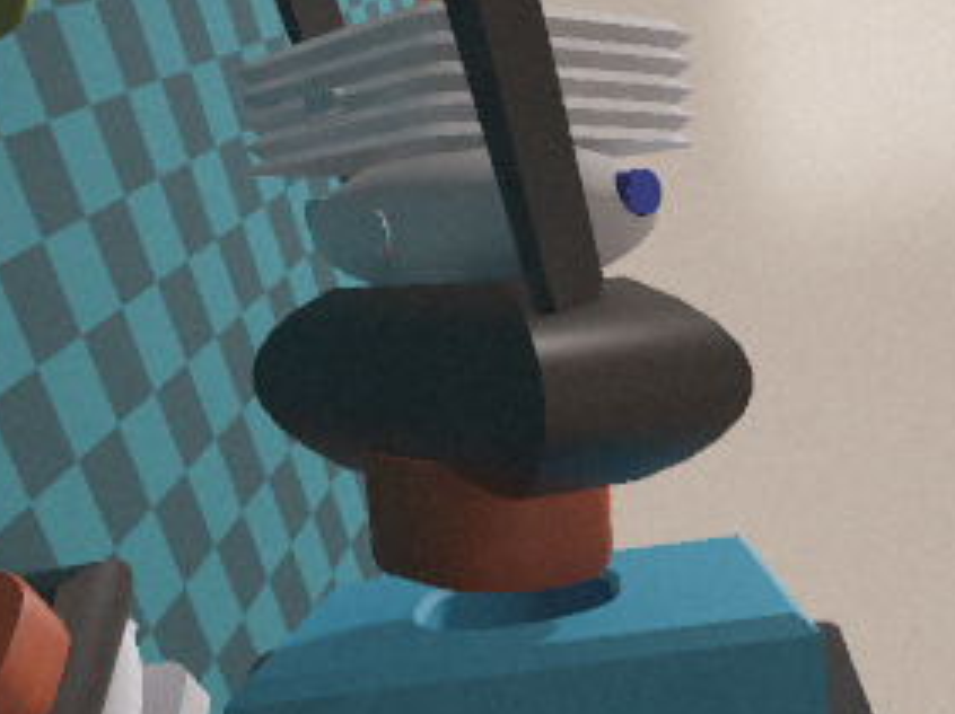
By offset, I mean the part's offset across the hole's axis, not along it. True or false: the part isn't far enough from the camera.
True
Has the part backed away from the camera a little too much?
No
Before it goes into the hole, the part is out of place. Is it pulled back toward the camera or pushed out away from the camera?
Pulled back
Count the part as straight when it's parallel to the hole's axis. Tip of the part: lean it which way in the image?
Right
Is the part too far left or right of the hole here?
left
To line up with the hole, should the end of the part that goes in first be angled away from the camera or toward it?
toward
